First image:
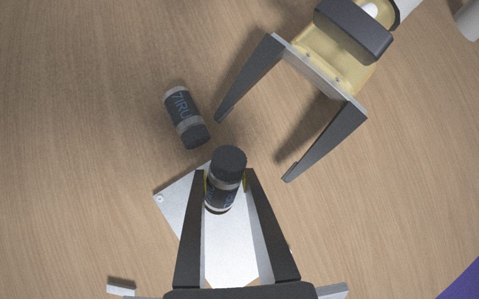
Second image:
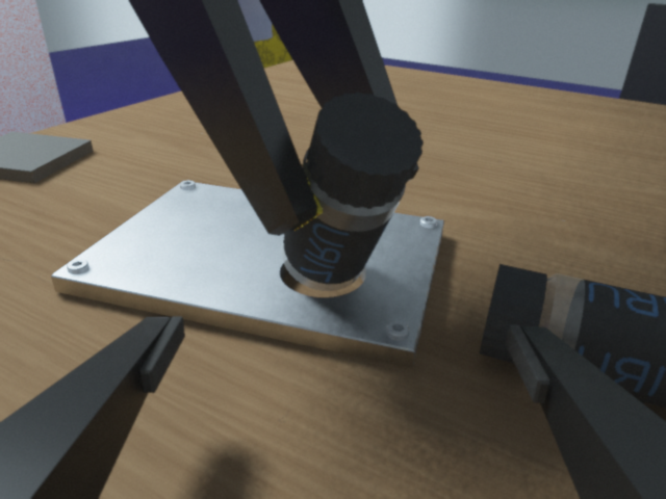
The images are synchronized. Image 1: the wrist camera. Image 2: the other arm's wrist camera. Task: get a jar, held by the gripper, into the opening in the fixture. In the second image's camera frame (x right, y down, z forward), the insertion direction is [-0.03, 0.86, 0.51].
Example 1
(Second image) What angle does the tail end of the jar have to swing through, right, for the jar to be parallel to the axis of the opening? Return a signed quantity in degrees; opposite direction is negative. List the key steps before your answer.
Lower end at (322, 256)
50 mm back along its center line: (365, 146)
If it were straight, that would be at (324, 93)
The difference has a component of 38.5 px right
At about 4.08 px/mm, that's 38.5 / 4.08 = 9.4 mm
Its tail end leans asin(9.4 / 50) = 11° that way, so its lower end points left
Answer: -11
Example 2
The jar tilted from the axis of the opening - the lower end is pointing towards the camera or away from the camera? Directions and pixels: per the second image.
away
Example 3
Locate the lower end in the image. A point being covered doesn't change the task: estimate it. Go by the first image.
(218, 199)
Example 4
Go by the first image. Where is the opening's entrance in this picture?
(217, 199)
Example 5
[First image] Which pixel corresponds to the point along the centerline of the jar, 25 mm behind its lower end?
(222, 182)
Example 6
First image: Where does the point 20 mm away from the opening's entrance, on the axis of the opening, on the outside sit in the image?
(218, 197)
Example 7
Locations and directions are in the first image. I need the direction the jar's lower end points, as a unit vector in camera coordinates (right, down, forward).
[-0.21, 0.67, 0.72]
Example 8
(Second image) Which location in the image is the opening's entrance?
(322, 271)
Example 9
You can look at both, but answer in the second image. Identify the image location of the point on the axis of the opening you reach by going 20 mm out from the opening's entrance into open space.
(323, 215)
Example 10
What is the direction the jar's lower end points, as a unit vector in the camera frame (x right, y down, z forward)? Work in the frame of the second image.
[-0.23, 0.52, 0.82]
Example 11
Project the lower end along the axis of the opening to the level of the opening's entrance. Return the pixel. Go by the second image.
(322, 271)
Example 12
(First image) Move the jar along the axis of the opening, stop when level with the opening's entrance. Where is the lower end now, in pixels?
(218, 199)
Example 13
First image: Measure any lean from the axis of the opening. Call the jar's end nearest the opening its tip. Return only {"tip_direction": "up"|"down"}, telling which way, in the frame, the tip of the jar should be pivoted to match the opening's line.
{"tip_direction": "up"}
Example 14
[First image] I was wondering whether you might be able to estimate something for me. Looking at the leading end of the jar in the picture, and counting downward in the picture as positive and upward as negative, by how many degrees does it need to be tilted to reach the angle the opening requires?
-28°
